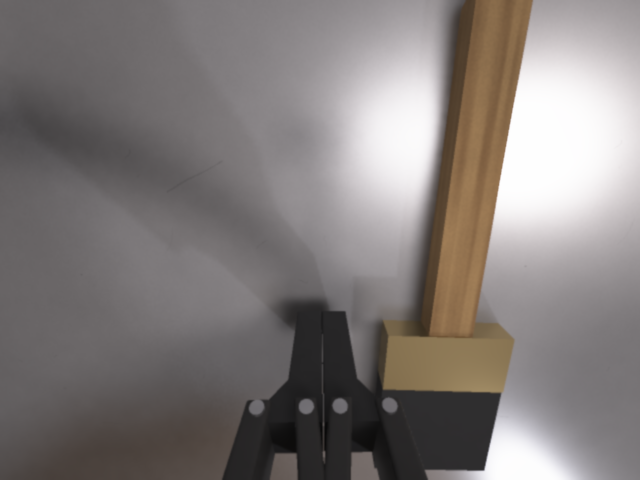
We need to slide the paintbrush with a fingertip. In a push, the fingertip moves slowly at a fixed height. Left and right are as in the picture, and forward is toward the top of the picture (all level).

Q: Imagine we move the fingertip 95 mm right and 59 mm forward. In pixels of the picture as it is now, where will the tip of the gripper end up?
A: (577, 188)

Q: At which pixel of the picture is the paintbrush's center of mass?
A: (447, 320)

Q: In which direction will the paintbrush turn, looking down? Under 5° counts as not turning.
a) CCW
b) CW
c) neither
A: b
